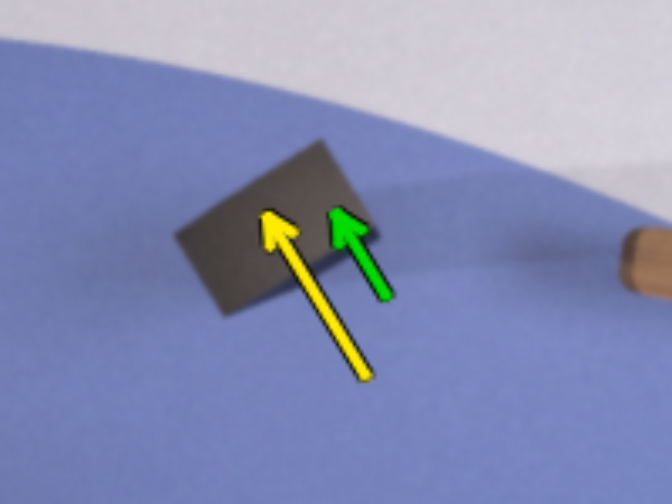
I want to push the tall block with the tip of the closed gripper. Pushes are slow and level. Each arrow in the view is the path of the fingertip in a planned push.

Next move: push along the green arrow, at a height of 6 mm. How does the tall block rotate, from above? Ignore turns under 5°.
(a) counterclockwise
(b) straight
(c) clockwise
a
